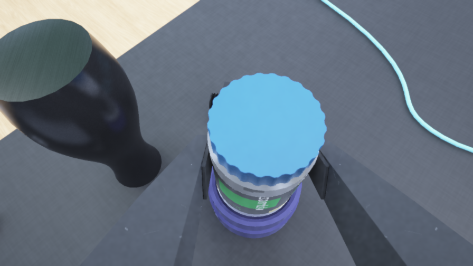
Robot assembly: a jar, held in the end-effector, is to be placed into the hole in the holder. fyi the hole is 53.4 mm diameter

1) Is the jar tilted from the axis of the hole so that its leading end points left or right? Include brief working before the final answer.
Leading end at (254, 178)
50 mm back along its center line: (260, 147)
If it were straight, that would be at (257, 145)
The difference has a component of 3.3 px right
At about 2.04 px/mm, that's 3.3 / 2.04 = 1.6 mm
Its upper end leans asin(1.6 / 50) = 2° that way, so its leading end points left
Final answer: Left
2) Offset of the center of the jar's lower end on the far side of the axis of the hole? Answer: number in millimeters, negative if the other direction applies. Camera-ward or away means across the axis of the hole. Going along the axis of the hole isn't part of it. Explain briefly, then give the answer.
Leading end at (254, 178), hole at (254, 177)
Gap along the axis ≈ 4.2 mm
Pushed straight in, it lands at (254, 180)
Its miss has a component of 2.3 px towards the camera
Scale that way ≈ 1.44 px/mm
Offset = 2.3 / 1.44 = 1.6 mm
Final answer: -1.6
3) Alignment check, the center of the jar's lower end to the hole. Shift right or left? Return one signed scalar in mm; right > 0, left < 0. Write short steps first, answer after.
Leading end at (254, 178), hole at (254, 177)
Gap along the axis ≈ 4.2 mm
Pushed straight in, it lands at (254, 180)
Its miss has a component of 0.2 px left
Scale that way ≈ 1.5 px/mm
Offset = 0.2 / 1.5 = 0.1 mm
Final answer: +0.1
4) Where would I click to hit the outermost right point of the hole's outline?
(294, 182)
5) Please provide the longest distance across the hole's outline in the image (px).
80 px
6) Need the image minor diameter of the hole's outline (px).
76 px
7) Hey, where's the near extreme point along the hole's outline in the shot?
(250, 218)
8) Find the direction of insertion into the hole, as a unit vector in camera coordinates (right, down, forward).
[0.03, 0.47, 0.88]
